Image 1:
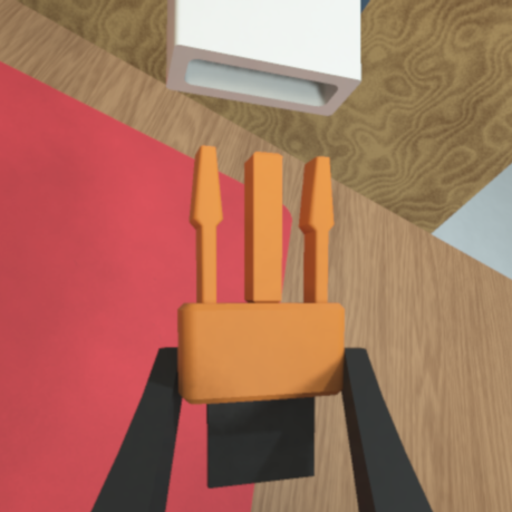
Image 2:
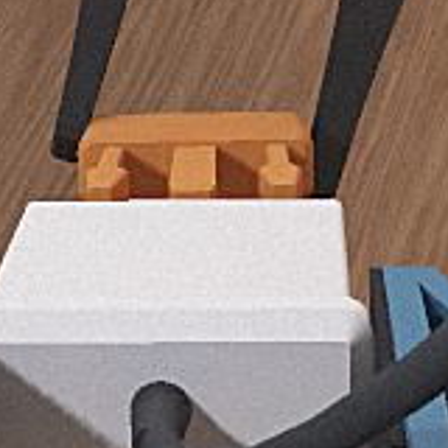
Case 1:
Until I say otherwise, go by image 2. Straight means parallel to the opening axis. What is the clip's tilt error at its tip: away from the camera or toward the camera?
The tip is off by 8° toward the camera.
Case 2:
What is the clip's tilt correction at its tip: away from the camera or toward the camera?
The tip needs 8° away from the camera.
